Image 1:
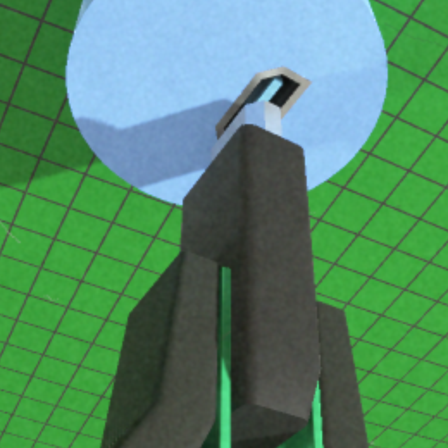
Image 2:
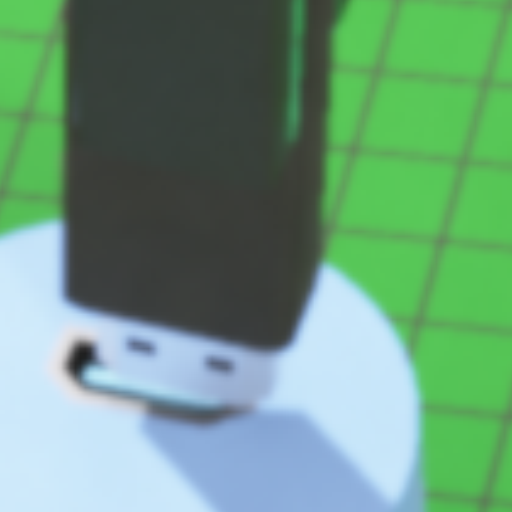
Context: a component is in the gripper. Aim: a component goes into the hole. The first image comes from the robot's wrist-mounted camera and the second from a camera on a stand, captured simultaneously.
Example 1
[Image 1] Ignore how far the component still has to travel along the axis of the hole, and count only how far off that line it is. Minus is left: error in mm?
-2.5 mm

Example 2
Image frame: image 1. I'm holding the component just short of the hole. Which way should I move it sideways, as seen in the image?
Right.

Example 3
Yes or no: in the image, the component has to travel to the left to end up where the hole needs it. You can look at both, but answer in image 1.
No

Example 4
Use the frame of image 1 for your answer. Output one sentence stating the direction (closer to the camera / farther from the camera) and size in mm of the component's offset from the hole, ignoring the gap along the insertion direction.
The component is 2.0 mm farther from the camera.

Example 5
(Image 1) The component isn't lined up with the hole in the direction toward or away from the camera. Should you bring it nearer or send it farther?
Nearer

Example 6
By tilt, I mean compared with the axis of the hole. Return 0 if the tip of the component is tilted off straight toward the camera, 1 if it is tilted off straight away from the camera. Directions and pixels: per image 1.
0

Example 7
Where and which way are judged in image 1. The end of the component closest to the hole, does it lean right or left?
It leans right.

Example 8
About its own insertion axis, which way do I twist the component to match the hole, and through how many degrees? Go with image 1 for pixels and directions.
Clockwise, through 3 degrees.
